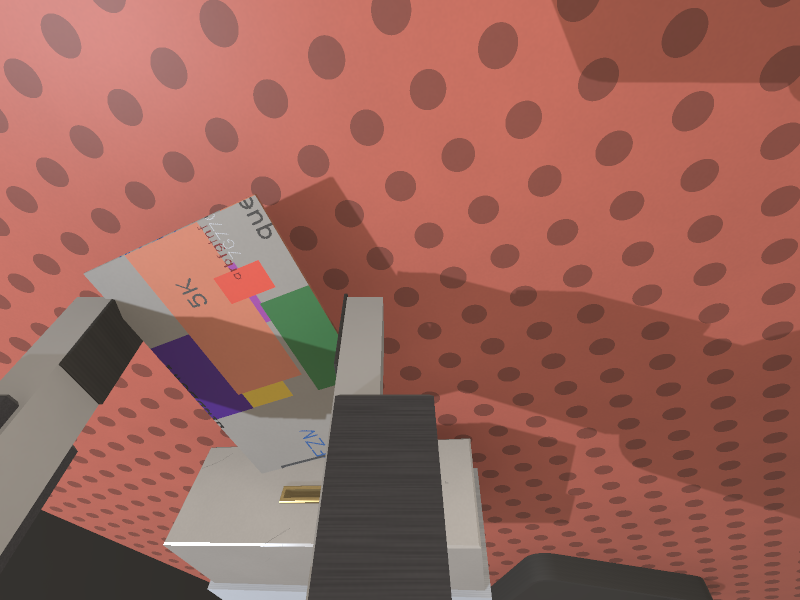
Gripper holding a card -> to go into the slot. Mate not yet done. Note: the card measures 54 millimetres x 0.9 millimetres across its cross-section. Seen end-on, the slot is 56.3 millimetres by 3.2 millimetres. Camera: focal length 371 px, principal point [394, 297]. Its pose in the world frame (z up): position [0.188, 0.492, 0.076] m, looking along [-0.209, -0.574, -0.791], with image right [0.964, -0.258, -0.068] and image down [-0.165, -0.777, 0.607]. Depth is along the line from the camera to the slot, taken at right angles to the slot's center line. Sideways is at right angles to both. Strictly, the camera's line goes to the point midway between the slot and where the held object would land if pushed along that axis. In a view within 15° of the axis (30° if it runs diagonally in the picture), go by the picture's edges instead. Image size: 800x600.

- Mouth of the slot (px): [354, 492]
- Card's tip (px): [328, 456]
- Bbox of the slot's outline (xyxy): [283, 487, 429, 497]
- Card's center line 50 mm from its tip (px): [246, 346]
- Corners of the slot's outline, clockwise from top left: [285, 489], [429, 487], [429, 496], [283, 497]
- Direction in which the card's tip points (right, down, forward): [0.39, 0.81, 0.43]
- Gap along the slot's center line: 23 mm
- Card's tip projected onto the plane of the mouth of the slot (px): [344, 488]
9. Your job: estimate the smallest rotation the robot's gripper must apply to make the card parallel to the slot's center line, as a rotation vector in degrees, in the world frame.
[7, -1, -14]
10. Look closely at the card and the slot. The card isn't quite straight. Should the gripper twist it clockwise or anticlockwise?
clockwise
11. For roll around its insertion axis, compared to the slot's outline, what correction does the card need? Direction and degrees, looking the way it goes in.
Clockwise 3°
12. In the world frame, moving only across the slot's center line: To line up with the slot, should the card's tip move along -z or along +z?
+z
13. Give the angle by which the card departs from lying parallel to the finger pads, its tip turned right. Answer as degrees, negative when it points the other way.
23
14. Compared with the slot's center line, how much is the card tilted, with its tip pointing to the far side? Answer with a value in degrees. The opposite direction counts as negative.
-14
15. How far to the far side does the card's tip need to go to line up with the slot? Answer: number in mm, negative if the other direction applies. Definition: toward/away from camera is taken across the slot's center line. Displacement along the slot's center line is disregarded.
-4
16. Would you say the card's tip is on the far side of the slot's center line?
Yes
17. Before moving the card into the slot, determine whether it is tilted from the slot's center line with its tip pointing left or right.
Right
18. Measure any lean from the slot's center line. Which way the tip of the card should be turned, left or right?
It should be turned to the left.
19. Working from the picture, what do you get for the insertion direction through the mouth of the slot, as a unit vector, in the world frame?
[-0.09, -1.00, 0.00]
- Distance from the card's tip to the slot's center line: 5 mm
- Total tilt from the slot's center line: 16 degrees
